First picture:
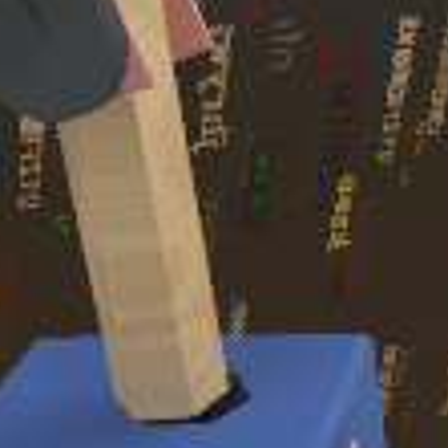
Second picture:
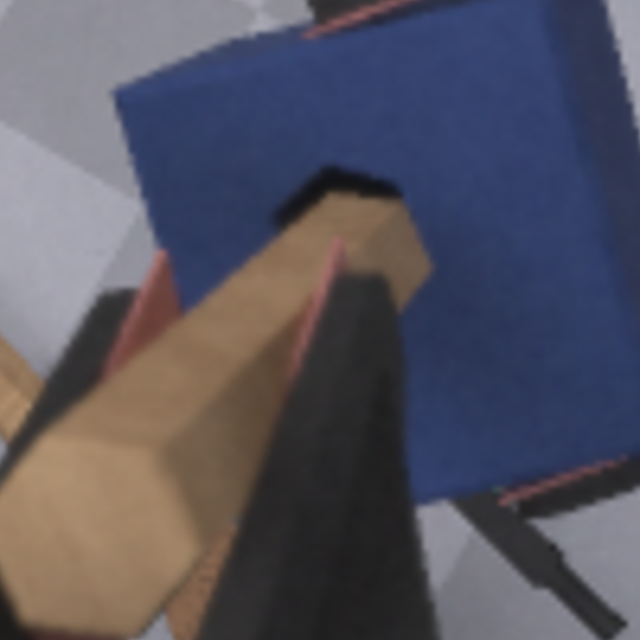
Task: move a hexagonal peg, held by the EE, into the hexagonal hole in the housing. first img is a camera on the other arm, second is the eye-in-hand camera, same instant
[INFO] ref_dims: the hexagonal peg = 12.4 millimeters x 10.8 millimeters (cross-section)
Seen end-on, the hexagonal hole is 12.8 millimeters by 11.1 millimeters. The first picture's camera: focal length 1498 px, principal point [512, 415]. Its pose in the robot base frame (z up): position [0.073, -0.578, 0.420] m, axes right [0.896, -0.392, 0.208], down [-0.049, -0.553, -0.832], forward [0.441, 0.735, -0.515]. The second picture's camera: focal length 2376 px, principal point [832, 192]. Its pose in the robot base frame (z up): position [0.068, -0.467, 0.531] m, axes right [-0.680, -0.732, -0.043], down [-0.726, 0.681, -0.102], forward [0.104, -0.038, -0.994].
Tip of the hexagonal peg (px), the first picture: [173, 396]
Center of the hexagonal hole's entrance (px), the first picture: [194, 397]
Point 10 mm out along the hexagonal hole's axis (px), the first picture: [178, 315]
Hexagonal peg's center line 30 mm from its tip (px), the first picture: [121, 131]
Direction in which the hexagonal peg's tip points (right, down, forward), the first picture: [0.06, 0.87, 0.49]
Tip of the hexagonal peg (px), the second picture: [361, 258]
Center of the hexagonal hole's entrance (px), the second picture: [346, 236]
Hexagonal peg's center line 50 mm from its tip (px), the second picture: [217, 407]
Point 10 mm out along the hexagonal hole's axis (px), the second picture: [323, 259]
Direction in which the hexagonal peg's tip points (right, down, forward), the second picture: [-0.01, -0.17, 0.99]
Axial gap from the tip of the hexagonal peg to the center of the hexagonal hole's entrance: 0.6 mm
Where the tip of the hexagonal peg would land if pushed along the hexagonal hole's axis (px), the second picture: [362, 257]
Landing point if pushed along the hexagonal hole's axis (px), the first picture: [174, 401]

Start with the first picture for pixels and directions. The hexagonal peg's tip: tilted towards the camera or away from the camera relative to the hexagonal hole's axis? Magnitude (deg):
0°

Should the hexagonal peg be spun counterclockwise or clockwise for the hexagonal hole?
Clockwise

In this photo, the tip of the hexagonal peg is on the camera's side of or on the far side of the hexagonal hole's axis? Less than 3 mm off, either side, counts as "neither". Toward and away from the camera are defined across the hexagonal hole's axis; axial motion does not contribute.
neither

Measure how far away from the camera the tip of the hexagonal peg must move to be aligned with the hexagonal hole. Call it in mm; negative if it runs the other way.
0.0
